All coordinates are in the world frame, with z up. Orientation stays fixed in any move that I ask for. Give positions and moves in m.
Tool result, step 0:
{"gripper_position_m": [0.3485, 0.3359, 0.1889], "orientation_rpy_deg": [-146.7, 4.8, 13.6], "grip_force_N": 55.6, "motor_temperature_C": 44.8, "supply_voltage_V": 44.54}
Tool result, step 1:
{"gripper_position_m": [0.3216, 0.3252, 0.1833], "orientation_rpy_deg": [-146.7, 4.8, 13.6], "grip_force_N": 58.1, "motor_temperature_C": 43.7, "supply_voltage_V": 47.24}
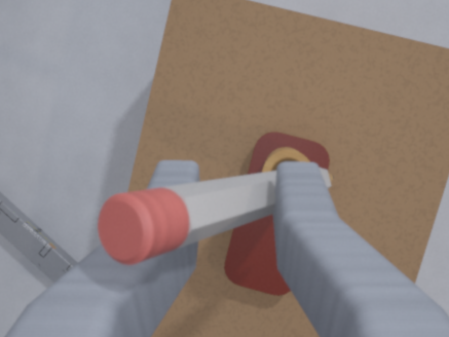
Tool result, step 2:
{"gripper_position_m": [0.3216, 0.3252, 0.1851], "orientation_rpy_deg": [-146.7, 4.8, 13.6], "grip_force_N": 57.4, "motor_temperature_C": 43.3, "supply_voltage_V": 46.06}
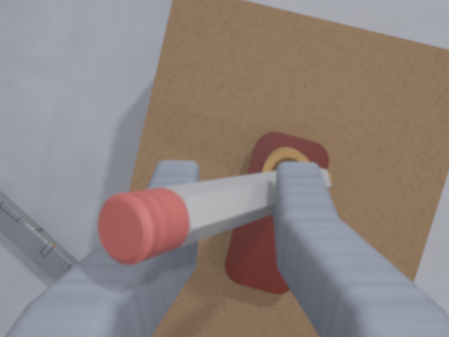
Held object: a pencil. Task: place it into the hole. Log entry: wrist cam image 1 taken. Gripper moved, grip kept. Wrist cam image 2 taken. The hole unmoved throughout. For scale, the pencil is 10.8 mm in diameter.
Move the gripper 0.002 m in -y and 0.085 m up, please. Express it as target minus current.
[0.0000, -0.0020, 0.0850]
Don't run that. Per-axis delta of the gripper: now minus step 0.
[-0.0269, -0.0107, -0.0038]
